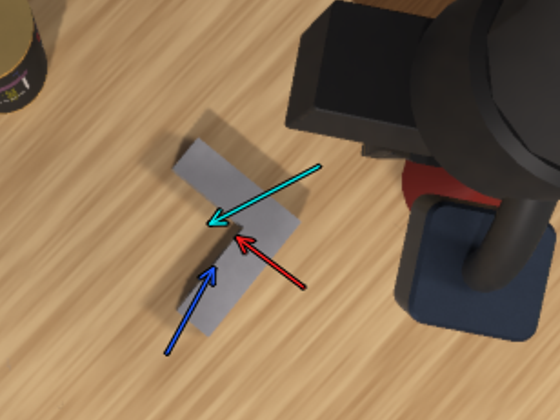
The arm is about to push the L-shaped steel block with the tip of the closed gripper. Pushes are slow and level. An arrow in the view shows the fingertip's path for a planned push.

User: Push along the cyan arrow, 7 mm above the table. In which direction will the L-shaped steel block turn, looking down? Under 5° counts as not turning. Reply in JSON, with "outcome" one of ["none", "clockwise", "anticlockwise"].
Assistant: {"outcome": "anticlockwise"}
